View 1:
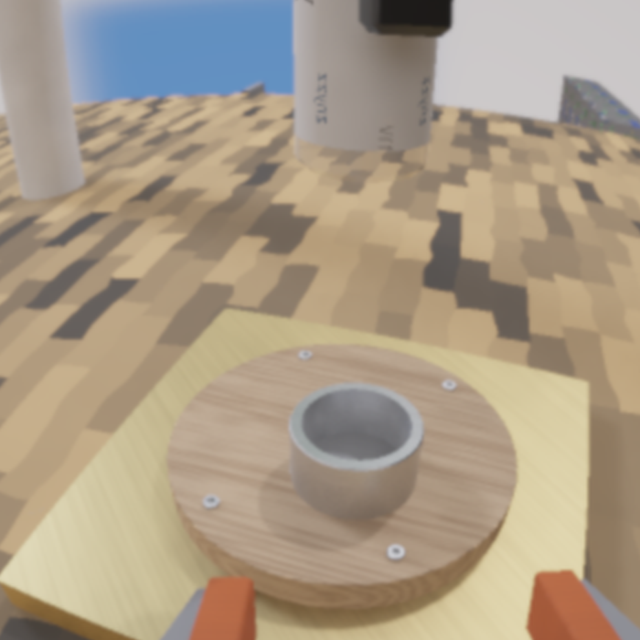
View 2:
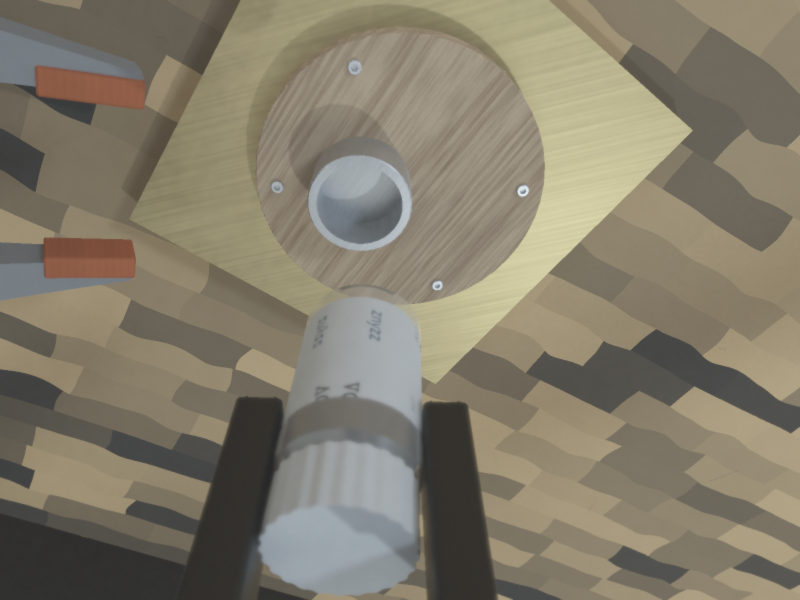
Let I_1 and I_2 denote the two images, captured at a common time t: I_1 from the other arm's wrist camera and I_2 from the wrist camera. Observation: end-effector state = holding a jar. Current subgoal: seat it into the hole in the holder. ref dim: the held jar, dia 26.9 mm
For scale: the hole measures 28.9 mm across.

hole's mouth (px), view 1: (357, 422)
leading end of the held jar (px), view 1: (361, 164)
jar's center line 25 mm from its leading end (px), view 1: (365, 47)
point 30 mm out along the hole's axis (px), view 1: (362, 322)
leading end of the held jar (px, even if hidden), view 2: (364, 325)
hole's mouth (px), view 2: (359, 206)
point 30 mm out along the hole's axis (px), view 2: (355, 250)
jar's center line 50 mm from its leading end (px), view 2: (344, 505)
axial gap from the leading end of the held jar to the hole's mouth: 66.3 mm
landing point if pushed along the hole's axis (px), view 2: (371, 205)
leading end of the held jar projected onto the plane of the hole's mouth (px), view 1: (351, 413)
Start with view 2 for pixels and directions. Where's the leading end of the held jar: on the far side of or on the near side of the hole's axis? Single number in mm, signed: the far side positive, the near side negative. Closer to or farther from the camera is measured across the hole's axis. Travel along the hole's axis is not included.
-0.5
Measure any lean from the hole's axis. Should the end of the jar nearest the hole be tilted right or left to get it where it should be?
left
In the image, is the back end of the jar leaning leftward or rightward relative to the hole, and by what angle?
Leftward, 2°
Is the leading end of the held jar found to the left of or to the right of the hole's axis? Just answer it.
right
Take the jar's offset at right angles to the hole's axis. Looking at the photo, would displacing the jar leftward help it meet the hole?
Yes
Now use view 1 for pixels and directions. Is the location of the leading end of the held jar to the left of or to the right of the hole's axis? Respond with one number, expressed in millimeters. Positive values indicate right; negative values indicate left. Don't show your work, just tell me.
-1.5
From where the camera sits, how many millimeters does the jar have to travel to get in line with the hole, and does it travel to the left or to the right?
1.5 mm, to the right
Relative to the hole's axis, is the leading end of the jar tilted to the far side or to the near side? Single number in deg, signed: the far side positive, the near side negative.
2
